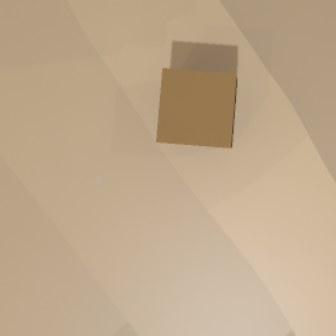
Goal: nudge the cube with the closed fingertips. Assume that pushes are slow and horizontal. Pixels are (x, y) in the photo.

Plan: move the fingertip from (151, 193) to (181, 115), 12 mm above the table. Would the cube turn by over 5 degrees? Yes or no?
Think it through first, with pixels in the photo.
In the photo, it goes mostly up.
The center of mass is at (199, 110).
The push's line passes left of the center of mass.
Pushing up, left of the center of mass, turns it clockwise.
Answer: Yes
